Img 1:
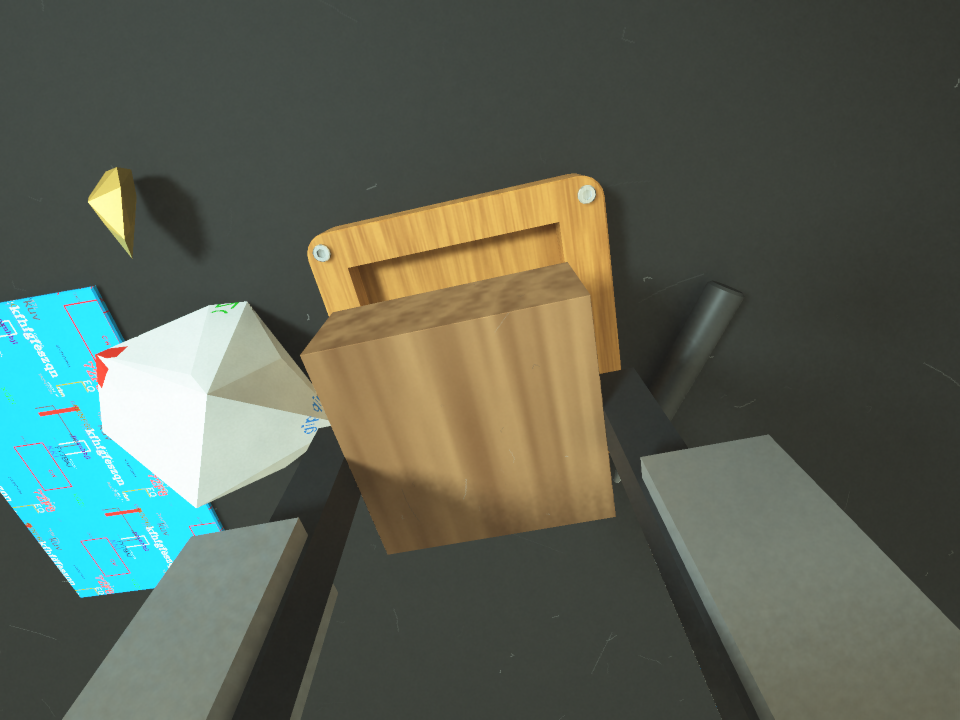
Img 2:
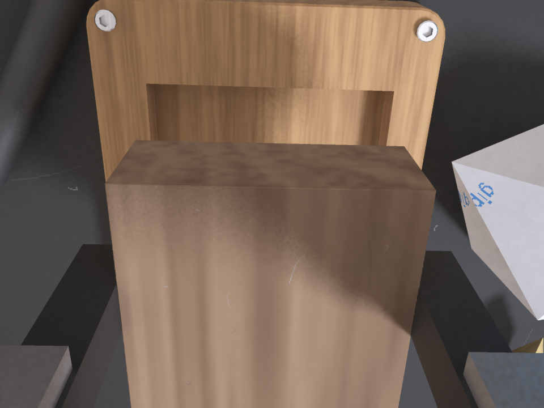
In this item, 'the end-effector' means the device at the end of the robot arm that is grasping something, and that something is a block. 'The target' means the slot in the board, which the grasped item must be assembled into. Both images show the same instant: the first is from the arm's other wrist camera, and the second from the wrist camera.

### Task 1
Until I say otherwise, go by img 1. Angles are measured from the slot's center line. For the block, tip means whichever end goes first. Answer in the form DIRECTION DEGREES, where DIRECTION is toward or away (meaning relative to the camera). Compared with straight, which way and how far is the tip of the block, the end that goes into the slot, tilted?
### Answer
toward 2

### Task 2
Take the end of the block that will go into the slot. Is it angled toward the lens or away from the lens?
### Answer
Toward the lens

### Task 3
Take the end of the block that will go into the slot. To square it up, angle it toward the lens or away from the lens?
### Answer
Away from the lens
